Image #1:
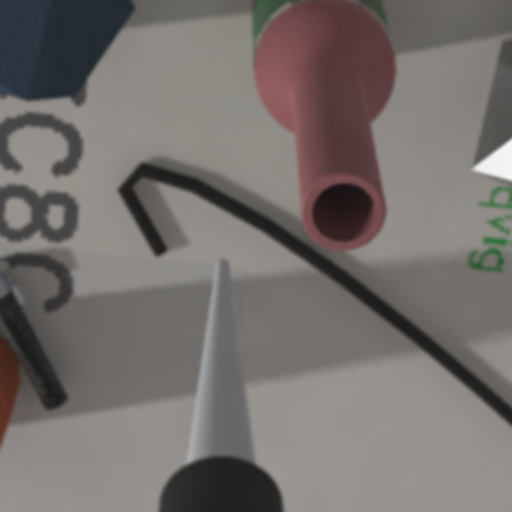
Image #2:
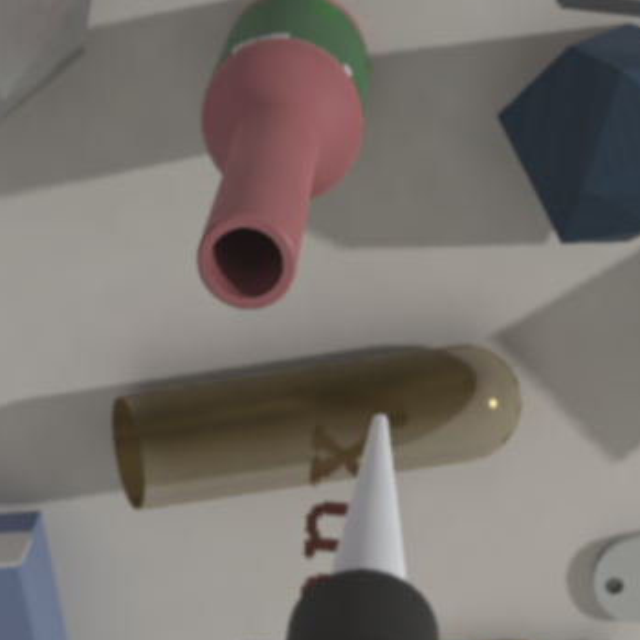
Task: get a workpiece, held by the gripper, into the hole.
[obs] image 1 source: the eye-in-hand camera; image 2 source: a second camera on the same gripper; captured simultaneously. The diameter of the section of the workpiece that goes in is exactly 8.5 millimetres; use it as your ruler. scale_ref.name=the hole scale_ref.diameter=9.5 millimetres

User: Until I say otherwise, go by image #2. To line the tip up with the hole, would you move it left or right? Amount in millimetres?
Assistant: left, 18.7 mm
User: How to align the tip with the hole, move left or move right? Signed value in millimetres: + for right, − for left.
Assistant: -18.7
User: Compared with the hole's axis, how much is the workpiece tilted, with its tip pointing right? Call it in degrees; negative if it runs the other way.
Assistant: 1
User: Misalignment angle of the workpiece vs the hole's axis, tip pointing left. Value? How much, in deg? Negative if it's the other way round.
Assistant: -1
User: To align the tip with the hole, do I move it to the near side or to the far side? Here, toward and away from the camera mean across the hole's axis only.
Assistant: near side
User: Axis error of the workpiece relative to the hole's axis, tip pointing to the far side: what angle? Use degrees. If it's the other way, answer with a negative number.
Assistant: 4
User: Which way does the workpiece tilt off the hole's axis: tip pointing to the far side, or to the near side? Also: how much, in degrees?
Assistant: far side, 4°
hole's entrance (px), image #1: [343, 212]
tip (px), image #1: [222, 264]
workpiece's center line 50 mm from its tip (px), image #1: [221, 483]
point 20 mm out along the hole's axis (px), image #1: [350, 267]
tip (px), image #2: [379, 421]
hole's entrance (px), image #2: [246, 263]
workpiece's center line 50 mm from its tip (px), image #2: [365, 615]
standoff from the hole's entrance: 34.1 mm
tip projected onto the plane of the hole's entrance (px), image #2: [385, 313]
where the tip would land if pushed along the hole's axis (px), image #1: [224, 169]
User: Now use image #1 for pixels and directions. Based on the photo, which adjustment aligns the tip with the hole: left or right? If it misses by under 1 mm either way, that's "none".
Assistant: right
